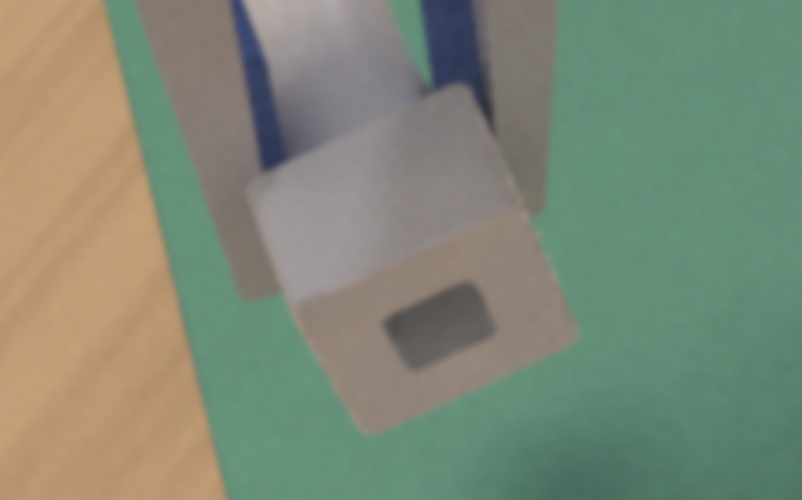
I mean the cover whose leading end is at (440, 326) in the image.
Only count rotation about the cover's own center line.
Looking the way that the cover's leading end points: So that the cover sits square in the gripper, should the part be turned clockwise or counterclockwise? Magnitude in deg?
12° counterclockwise

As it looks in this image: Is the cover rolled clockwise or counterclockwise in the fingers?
counterclockwise
